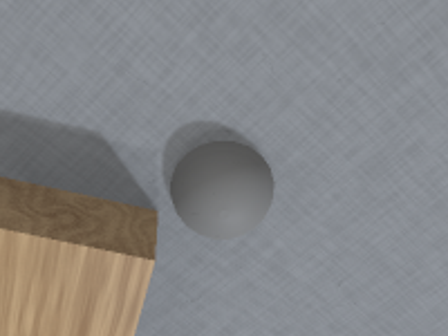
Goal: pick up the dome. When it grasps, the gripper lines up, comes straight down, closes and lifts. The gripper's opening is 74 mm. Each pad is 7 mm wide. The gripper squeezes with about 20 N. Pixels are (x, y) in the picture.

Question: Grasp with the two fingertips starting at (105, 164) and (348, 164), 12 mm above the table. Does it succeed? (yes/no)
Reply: no
